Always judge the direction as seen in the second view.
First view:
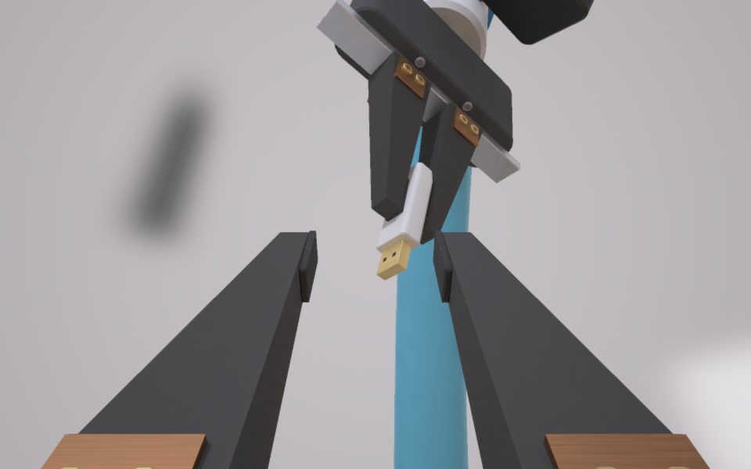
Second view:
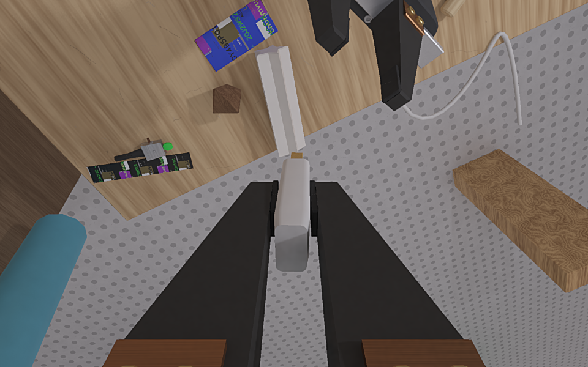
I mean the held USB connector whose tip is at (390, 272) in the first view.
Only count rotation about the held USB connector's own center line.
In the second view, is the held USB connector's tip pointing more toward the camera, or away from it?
away
